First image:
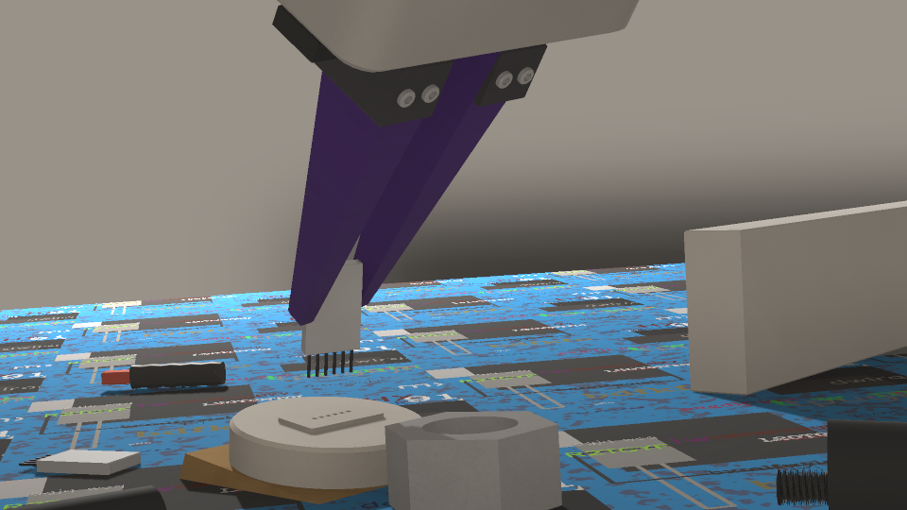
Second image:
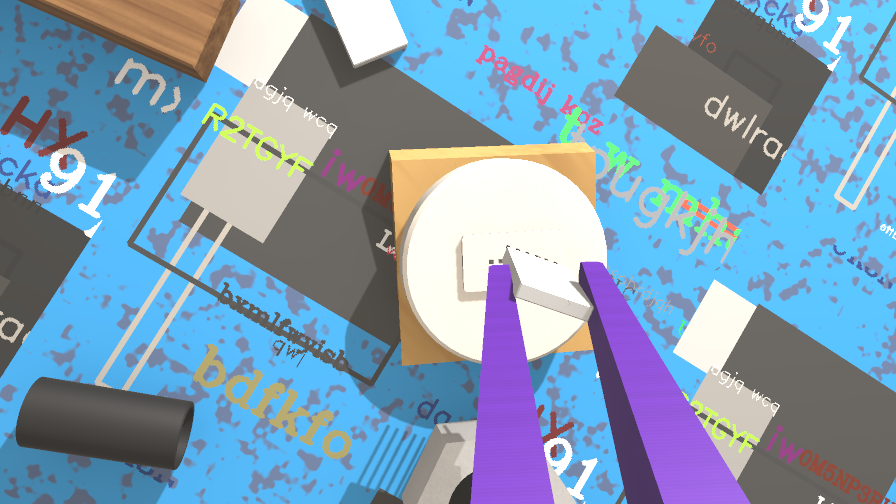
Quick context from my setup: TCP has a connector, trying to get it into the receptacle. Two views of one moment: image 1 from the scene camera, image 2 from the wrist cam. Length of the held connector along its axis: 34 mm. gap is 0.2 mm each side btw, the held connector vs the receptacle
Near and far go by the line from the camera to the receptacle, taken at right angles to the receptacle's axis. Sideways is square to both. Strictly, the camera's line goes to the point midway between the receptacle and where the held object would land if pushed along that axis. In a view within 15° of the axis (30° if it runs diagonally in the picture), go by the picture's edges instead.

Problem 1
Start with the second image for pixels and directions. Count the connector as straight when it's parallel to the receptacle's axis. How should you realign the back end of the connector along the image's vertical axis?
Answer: Tilt it up
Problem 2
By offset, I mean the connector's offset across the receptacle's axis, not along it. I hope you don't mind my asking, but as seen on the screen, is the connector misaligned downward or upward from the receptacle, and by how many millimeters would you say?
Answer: Upward, 3.4 mm
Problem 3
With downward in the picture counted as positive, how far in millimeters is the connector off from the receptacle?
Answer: -3.4 mm
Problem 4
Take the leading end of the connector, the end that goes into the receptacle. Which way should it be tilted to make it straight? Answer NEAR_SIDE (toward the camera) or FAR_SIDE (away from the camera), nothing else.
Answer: NEAR_SIDE
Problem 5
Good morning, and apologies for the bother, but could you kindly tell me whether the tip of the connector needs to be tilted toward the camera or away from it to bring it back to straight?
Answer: Toward
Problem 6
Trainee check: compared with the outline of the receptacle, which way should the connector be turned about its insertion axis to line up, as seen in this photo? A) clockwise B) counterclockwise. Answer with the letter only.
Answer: B
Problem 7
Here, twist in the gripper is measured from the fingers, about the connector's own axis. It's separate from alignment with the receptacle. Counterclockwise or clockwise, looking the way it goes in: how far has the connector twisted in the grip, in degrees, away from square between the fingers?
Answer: clockwise, 22 degrees
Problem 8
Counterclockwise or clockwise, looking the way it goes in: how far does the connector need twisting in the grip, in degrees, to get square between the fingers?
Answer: counterclockwise, 22 degrees
